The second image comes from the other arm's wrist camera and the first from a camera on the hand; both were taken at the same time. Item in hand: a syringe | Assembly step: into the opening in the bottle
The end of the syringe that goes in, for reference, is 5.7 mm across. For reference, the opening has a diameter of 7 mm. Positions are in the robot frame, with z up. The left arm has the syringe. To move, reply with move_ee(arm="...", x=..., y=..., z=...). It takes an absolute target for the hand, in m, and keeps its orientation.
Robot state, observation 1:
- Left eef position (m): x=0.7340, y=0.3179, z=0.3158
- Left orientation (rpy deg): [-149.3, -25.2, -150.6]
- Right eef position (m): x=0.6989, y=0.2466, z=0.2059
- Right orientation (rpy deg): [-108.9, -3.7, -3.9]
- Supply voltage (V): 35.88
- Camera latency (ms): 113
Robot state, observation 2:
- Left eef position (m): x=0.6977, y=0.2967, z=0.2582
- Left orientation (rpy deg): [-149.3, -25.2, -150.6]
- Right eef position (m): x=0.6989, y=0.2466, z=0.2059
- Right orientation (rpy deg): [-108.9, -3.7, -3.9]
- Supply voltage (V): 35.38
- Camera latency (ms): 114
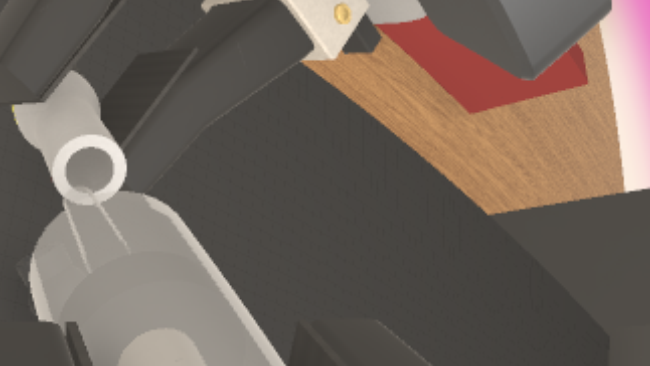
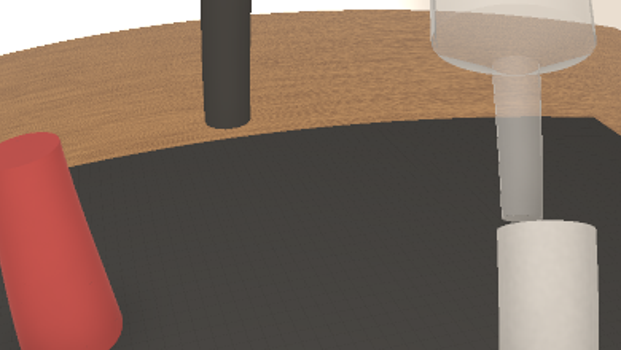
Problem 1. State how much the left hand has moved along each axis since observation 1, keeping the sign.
x=-0.0363, y=-0.0212, z=-0.0576

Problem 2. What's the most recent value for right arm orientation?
[-108.9, -3.7, -3.9]
